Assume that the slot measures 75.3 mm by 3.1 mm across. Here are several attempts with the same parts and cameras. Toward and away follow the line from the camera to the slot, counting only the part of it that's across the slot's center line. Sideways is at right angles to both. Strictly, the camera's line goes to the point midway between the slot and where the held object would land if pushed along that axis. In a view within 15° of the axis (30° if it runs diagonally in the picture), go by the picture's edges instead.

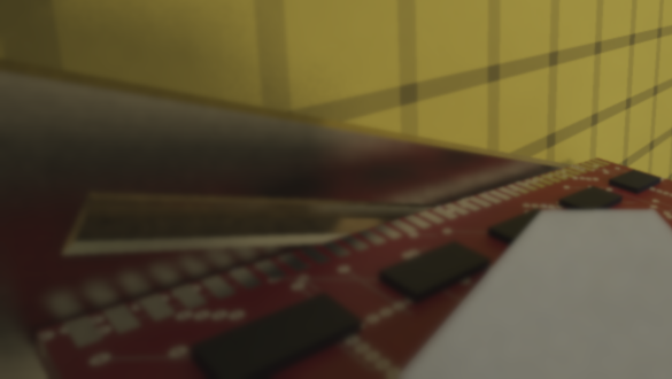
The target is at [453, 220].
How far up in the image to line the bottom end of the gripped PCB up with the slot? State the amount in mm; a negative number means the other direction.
-1.4

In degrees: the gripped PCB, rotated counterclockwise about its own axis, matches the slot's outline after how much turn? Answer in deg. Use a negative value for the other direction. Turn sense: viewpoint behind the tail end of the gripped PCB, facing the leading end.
-16

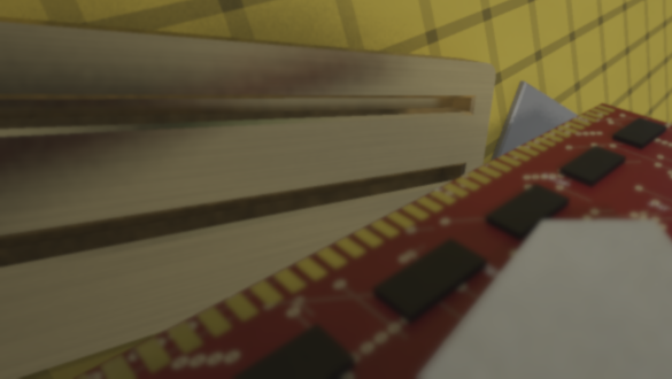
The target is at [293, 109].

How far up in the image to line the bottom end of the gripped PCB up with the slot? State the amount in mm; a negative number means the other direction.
2.4

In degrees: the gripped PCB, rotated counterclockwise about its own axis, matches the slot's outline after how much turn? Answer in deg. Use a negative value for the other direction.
-16

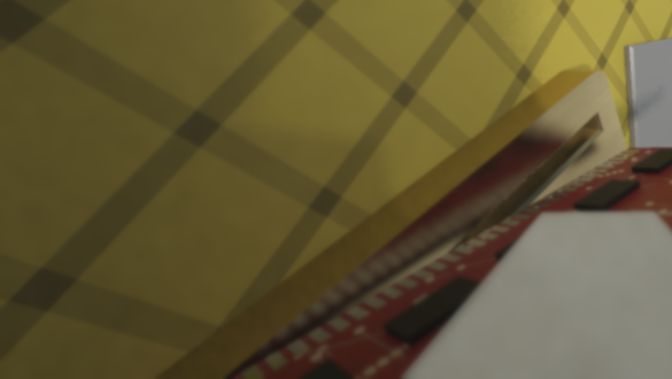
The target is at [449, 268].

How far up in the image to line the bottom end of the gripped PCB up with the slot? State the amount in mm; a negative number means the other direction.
-4.2

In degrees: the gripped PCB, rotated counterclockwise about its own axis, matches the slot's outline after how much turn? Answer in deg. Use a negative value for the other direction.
14
